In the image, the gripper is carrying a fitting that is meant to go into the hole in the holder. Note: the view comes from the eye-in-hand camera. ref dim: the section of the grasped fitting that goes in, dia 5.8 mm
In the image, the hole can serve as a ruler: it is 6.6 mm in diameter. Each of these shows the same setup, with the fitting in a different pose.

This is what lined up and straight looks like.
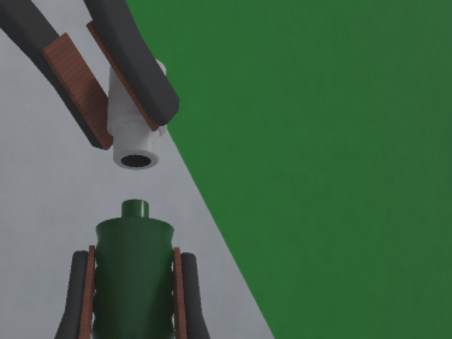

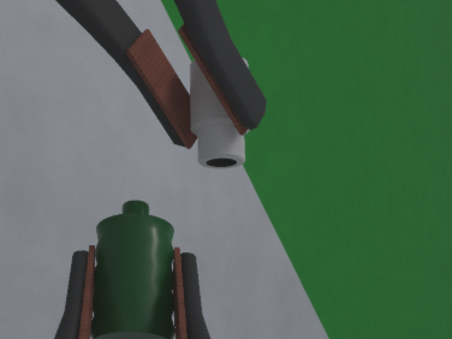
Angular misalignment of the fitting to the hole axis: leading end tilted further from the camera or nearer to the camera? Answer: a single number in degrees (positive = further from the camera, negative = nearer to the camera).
+14

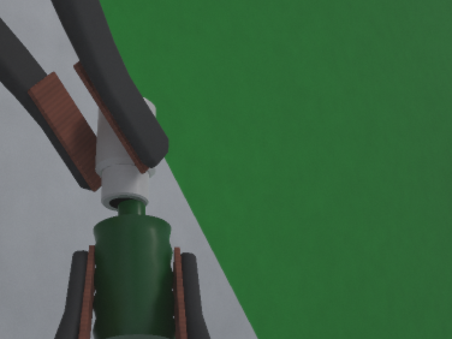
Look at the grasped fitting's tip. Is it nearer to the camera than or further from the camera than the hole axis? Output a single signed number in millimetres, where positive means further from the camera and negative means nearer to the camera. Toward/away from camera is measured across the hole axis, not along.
0.0
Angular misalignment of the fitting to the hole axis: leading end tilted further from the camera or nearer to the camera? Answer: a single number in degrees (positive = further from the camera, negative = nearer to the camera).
+3
